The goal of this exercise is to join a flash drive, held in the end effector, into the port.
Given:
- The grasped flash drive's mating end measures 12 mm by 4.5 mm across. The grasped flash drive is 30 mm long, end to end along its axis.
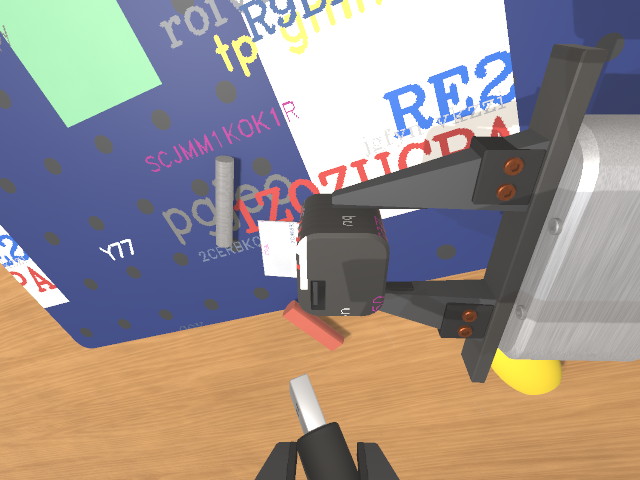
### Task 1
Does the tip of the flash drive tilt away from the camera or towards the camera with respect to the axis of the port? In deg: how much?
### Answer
towards, 21°
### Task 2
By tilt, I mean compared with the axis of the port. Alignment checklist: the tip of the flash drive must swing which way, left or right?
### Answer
right
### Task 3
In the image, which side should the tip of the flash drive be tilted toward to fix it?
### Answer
Right
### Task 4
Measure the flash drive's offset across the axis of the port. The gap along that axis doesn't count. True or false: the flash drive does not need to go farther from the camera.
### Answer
True
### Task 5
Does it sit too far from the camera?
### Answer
Yes.
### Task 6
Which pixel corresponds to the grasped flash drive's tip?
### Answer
(297, 383)
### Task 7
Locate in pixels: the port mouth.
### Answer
(318, 295)
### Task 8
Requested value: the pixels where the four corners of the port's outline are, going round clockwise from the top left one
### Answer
(310, 280), (325, 280), (325, 309), (310, 309)
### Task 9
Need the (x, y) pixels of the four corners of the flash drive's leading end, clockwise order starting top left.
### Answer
(289, 380), (307, 372), (305, 387), (289, 393)
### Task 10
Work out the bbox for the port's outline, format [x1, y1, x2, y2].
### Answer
[310, 280, 325, 309]
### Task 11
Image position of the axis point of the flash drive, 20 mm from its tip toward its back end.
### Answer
(330, 471)
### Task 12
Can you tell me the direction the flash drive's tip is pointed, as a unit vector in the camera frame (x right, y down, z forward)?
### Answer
[-0.39, -0.75, 0.54]
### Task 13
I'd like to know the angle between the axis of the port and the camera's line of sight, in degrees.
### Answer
41°
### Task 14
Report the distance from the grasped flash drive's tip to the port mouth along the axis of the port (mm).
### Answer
31.6 mm
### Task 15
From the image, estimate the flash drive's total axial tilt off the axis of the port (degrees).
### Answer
32°
